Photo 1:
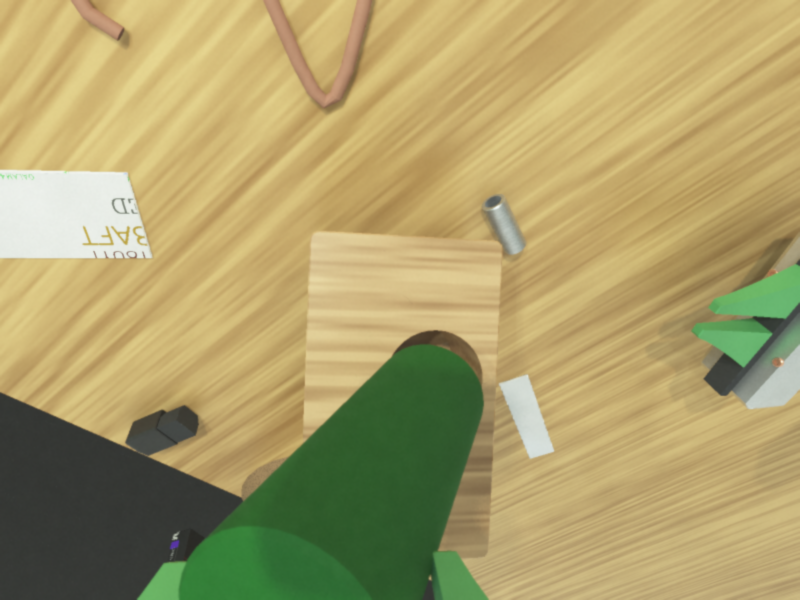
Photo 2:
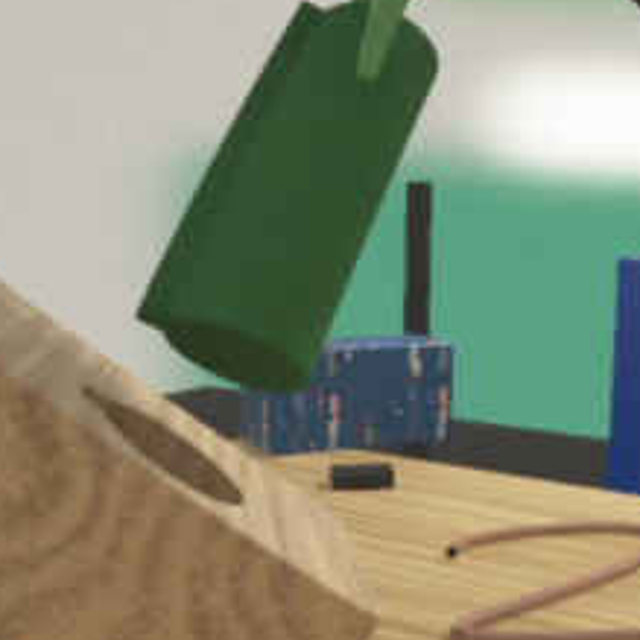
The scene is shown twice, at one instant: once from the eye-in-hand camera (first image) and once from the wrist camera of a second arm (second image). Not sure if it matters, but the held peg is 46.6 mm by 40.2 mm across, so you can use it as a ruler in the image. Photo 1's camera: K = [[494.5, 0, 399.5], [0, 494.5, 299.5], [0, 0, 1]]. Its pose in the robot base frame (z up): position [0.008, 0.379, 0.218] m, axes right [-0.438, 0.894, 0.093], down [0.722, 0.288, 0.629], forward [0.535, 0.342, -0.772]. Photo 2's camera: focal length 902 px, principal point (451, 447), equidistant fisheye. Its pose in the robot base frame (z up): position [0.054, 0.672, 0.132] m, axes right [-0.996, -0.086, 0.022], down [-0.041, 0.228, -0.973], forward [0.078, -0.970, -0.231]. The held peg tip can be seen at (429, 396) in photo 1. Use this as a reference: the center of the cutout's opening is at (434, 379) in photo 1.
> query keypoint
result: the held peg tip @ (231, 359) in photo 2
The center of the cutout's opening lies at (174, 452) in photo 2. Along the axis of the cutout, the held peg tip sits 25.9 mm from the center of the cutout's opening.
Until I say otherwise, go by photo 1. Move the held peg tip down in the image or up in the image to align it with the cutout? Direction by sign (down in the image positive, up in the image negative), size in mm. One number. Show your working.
Tip at (429, 396), cutout at (434, 379)
Gap along the axis ≈ 25.9 mm
Pushed straight in, it lands at (416, 382)
Its miss has a component of 1.7 px down in the image
Scale that way ≈ 2.37 px/mm
Offset = 1.7 / 2.37 = 0.7 mm
So: -0.7
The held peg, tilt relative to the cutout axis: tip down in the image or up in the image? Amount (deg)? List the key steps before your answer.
Tip at (429, 396)
50 mm back along its center line: (386, 465)
If it were straight, that would be at (467, 439)
The difference has a component of 28.9 px down in the image
At about 3.67 px/mm, that's 28.9 / 3.67 = 7.9 mm
Its tail end leans asin(7.9 / 50) = 9° that way, so its tip points up in the image
So: 9 degrees up
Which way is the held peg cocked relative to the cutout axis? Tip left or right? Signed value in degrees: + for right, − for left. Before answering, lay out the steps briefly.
Tip at (429, 396)
50 mm back along its center line: (386, 465)
If it were straight, that would be at (467, 439)
The difference has a component of 77.6 px left
At about 3.65 px/mm, that's 77.6 / 3.65 = 21.3 mm
Its tail end leans asin(21.3 / 50) = 25° that way, so its tip points right
So: 25
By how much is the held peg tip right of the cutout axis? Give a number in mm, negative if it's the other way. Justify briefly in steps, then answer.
Tip at (429, 396), cutout at (434, 379)
Gap along the axis ≈ 25.9 mm
Pushed straight in, it lands at (416, 382)
Its miss has a component of 18.0 px left
Scale that way ≈ 2.34 px/mm
Offset = 18.0 / 2.34 = 7.7 mm
So: -7.7
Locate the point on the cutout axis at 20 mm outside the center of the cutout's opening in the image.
(445, 390)
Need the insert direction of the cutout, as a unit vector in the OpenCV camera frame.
[-0.15, -0.04, 0.99]
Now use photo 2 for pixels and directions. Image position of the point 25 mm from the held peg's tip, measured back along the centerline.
(268, 273)
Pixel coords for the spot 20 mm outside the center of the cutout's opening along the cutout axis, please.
(220, 385)
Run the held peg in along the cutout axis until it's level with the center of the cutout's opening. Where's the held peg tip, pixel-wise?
(172, 442)
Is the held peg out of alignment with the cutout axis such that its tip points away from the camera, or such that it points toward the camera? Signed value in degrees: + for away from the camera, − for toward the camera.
-24
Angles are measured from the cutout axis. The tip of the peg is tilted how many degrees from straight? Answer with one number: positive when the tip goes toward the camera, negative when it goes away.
+24°
